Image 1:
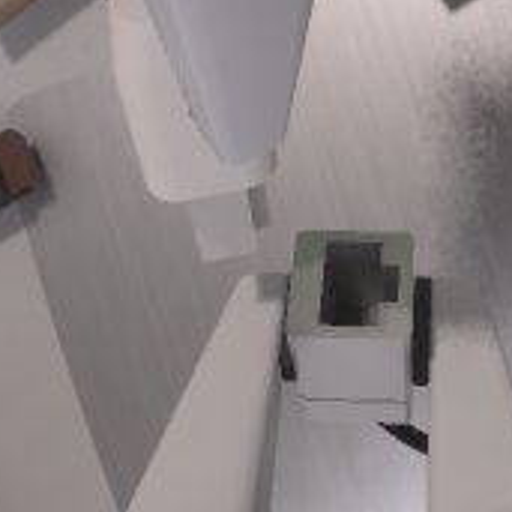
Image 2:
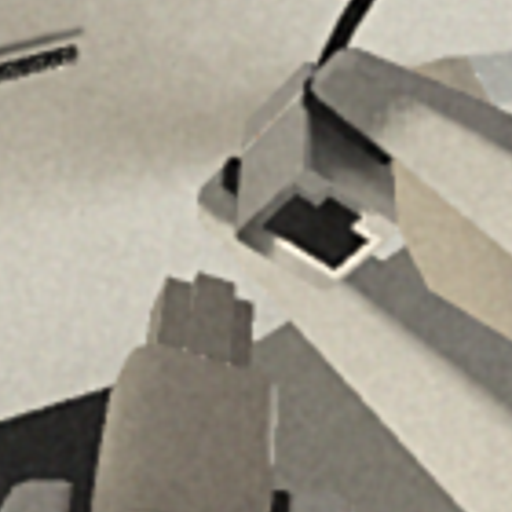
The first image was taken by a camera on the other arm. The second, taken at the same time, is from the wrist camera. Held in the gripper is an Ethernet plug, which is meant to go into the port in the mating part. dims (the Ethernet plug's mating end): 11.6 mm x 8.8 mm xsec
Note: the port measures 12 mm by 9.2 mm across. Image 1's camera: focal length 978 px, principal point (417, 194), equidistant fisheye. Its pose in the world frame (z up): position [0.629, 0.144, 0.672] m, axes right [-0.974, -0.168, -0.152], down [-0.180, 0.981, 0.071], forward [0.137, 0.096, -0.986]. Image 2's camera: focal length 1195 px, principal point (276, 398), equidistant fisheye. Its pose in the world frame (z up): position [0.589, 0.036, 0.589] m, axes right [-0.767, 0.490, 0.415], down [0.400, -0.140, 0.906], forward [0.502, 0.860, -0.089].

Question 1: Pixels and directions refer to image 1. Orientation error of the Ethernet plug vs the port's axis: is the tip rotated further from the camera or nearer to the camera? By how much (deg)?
Nearer, 1.0°

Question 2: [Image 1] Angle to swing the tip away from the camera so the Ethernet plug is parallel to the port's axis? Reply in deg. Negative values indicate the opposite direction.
1.0

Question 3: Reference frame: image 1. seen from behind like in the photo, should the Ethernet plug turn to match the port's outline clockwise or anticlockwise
clockwise

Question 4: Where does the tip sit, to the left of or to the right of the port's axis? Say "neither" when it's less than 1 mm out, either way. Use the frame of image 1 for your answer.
Left

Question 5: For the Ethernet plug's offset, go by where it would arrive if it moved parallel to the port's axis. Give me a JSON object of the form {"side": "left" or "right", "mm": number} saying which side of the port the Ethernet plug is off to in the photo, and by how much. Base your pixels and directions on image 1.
{"side": "left", "mm": 13.7}

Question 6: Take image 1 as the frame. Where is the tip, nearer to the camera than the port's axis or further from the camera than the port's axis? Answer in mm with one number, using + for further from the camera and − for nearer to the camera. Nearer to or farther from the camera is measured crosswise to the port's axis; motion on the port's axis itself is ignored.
9.4
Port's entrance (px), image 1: (351, 283)
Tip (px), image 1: (223, 220)
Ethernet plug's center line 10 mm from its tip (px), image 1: (212, 165)
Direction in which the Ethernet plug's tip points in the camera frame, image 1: [-0.02, 0.63, 0.78]
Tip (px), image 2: (202, 305)
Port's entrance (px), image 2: (316, 232)
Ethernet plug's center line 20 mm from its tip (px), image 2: (188, 425)
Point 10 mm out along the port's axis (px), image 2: (315, 289)
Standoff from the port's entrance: 4.3 mm
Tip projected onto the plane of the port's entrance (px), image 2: (204, 281)
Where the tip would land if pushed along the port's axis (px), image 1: (229, 240)
